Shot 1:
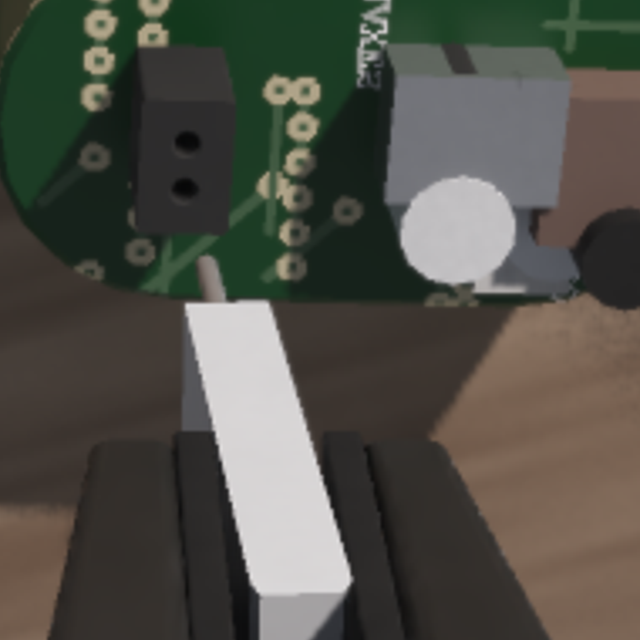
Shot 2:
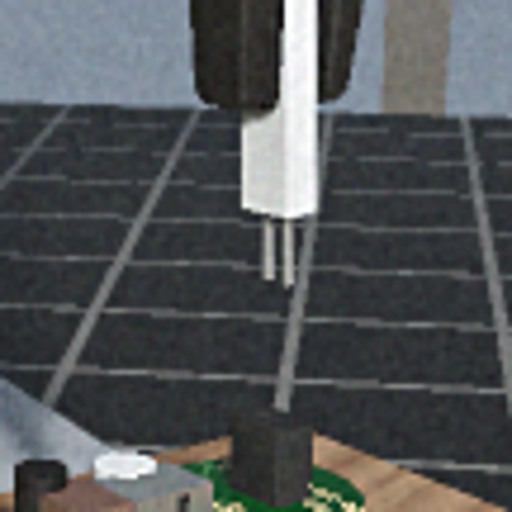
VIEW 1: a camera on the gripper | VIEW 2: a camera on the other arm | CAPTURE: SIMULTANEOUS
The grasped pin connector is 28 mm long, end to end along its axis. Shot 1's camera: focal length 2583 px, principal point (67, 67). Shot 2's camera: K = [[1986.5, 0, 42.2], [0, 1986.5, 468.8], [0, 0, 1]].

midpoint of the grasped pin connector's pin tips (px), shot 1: (205, 290)
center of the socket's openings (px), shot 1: (185, 168)
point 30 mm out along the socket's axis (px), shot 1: (235, 473)
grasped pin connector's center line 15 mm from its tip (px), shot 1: (249, 464)
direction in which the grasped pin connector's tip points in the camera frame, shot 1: [-0.07, -0.38, 0.92]
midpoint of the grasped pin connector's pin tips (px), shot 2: (278, 281)
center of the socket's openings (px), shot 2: (272, 418)
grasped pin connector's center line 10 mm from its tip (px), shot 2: (277, 177)
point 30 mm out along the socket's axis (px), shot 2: (286, 109)
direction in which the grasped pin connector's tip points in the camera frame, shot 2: [0.05, 0.93, 0.36]
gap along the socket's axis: 13.7 mm
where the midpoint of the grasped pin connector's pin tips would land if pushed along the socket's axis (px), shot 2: (272, 418)
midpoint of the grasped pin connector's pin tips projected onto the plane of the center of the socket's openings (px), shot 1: (185, 169)

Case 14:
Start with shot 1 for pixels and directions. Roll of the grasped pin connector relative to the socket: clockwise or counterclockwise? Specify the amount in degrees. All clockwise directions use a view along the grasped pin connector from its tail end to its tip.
2 degrees counterclockwise

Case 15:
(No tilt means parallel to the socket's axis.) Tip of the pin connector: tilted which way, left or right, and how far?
2° to the left

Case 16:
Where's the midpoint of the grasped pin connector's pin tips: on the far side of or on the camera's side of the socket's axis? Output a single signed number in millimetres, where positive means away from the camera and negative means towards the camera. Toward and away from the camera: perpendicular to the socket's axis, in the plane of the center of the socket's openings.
0.1

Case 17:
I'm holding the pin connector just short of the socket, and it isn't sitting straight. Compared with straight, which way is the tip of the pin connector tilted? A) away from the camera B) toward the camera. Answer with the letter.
B

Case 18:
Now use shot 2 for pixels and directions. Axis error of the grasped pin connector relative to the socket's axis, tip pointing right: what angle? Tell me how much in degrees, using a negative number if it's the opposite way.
3

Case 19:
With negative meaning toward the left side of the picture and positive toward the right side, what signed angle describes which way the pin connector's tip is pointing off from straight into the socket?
+3°
